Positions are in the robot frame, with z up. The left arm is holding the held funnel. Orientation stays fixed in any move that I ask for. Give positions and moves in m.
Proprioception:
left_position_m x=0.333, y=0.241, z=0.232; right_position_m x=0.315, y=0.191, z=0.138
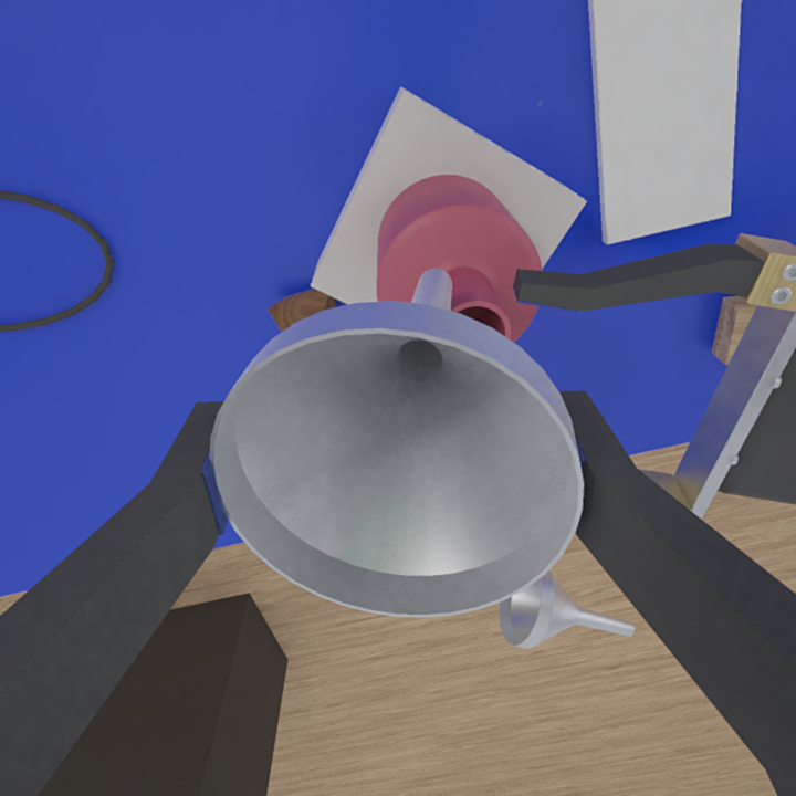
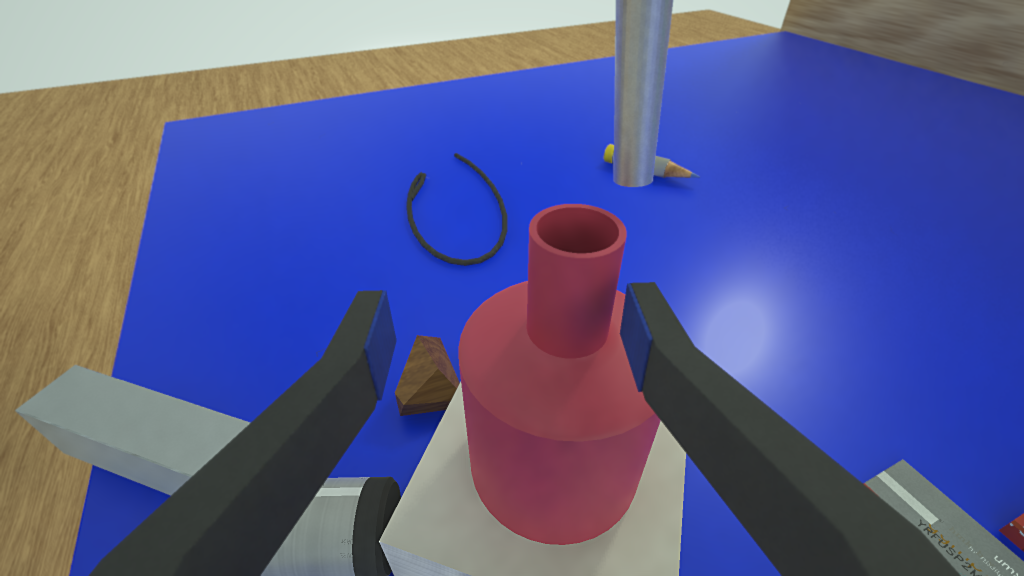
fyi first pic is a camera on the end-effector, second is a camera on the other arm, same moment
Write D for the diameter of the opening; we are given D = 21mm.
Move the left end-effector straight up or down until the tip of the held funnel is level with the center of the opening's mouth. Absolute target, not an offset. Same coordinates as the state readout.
x=0.333, y=0.241, z=0.228
